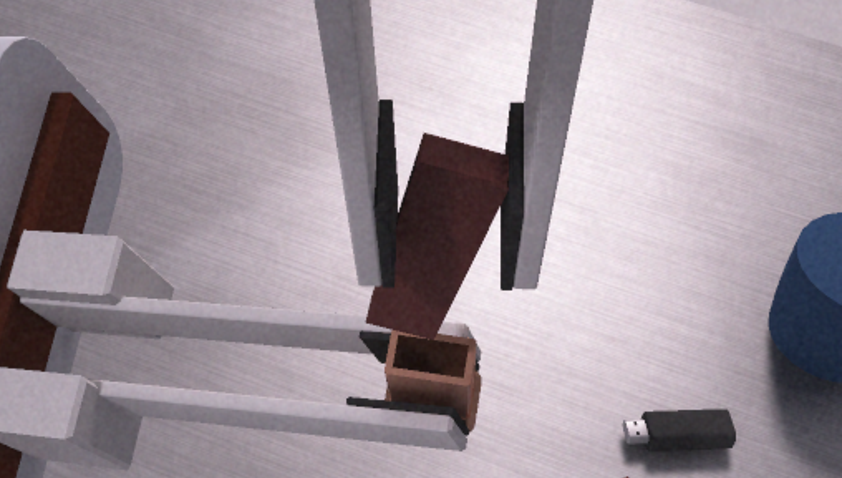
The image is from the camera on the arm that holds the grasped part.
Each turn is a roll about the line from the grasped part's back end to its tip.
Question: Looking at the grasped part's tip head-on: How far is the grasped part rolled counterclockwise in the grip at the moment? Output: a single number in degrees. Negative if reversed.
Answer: 10
